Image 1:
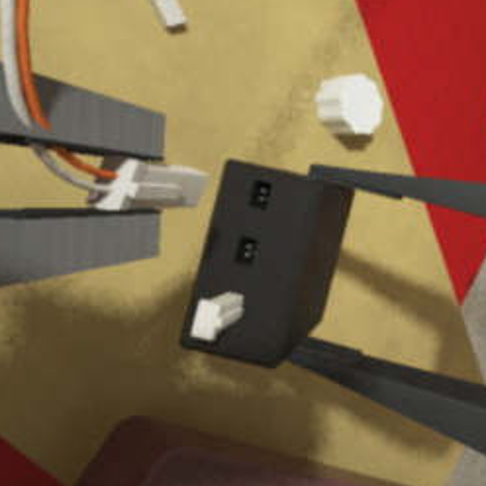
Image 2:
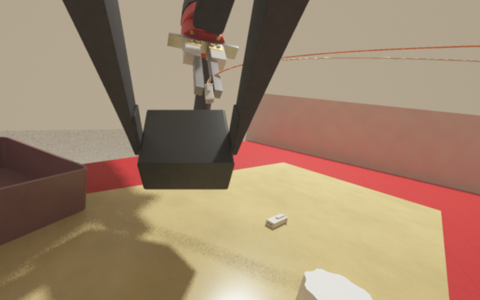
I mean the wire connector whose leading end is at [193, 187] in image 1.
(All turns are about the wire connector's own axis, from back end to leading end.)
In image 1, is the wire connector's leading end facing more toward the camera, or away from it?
away

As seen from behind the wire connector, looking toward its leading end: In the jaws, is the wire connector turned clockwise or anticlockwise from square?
clockwise

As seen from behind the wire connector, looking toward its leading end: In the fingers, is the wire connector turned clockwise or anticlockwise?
clockwise
